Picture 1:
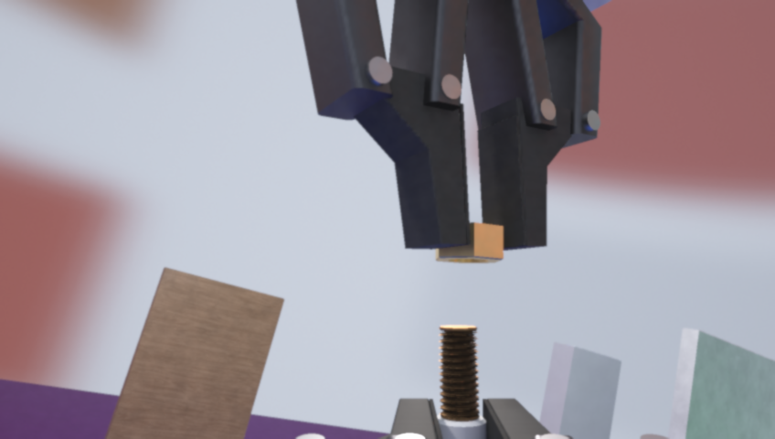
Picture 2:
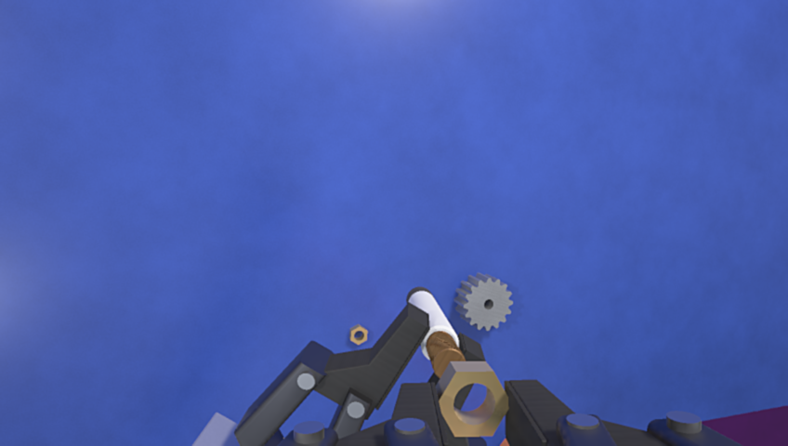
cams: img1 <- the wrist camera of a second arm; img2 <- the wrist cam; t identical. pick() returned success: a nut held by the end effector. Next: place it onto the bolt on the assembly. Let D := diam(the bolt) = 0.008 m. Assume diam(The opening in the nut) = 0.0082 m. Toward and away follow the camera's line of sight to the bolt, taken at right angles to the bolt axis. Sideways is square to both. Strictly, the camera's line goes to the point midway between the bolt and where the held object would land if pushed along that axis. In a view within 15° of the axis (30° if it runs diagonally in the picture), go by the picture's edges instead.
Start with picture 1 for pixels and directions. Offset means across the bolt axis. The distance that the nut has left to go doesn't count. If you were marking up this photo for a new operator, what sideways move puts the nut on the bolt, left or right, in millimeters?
Left, 2.3 mm
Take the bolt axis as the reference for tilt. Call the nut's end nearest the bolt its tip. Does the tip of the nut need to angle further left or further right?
Further right
